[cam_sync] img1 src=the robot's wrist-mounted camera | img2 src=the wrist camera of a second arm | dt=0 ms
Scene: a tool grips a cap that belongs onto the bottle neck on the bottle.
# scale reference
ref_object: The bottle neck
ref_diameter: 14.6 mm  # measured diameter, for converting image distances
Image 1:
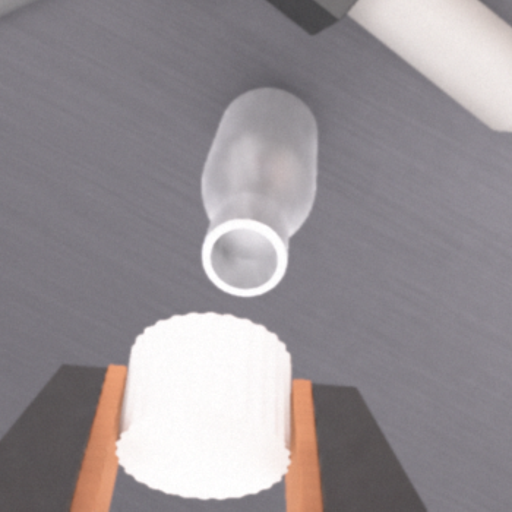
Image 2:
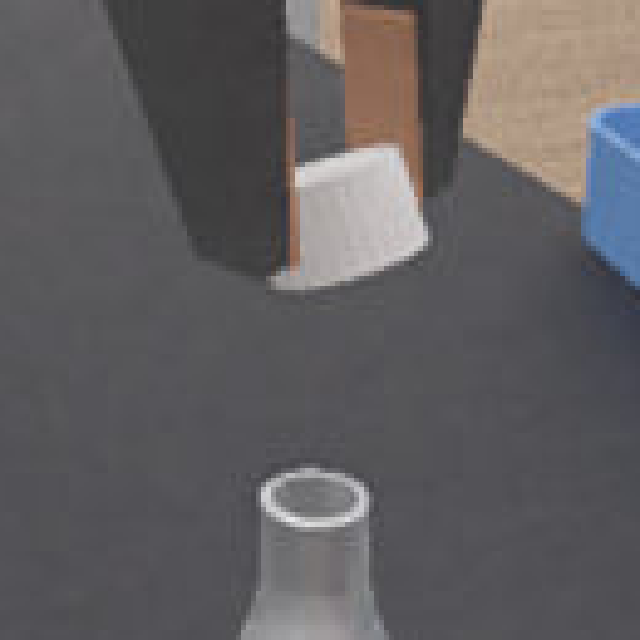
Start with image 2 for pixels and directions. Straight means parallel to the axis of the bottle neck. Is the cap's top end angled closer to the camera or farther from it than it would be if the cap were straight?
It's angled farther from the camera.
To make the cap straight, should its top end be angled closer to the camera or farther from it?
It should be angled closer to the camera.
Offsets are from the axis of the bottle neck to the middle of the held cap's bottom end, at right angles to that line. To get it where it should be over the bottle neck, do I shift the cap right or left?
left
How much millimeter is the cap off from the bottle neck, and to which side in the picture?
5 mm to the right
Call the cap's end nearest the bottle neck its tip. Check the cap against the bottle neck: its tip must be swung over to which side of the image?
Left
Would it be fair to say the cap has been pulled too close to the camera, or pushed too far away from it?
pulled
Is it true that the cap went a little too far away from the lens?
No
